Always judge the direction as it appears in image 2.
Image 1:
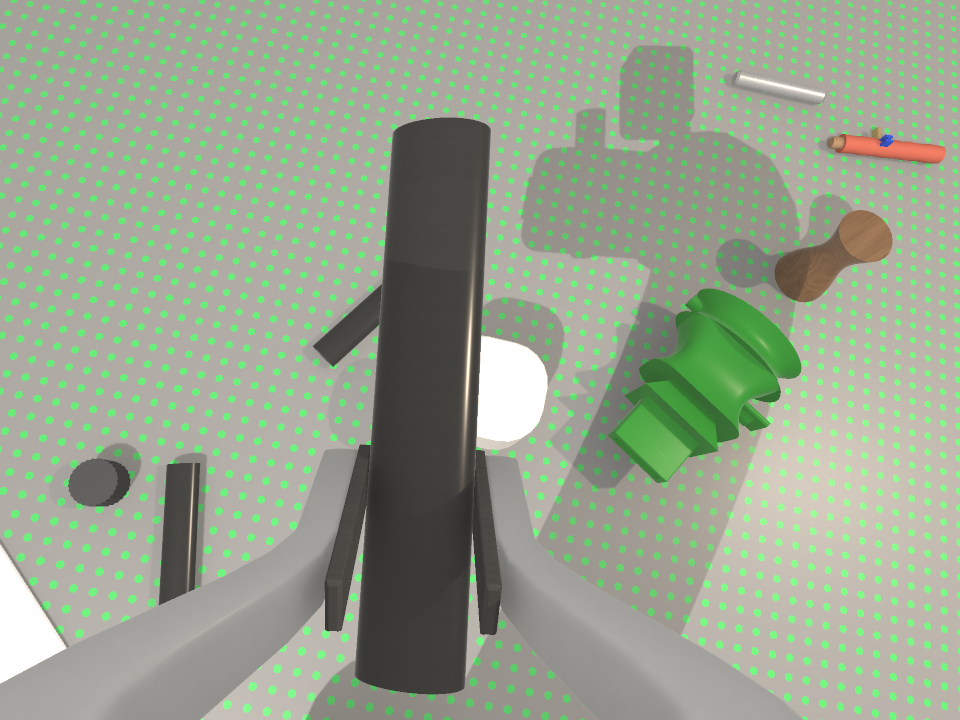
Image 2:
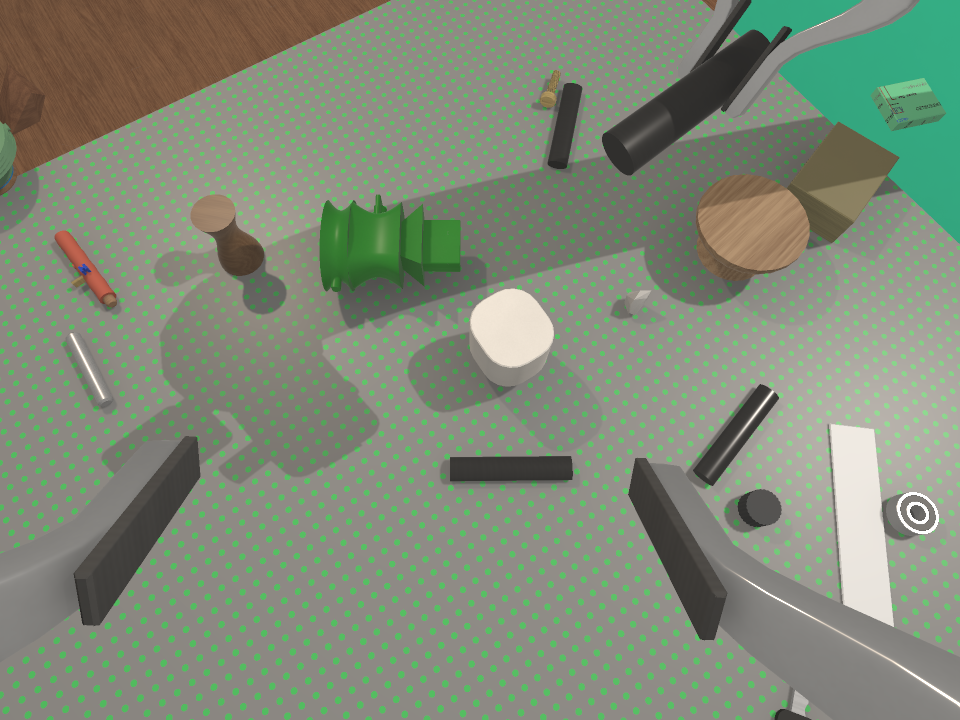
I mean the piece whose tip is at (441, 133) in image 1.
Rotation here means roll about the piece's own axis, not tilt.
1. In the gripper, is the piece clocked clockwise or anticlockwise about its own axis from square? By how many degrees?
clockwise, 22°
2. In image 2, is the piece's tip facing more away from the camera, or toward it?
toward
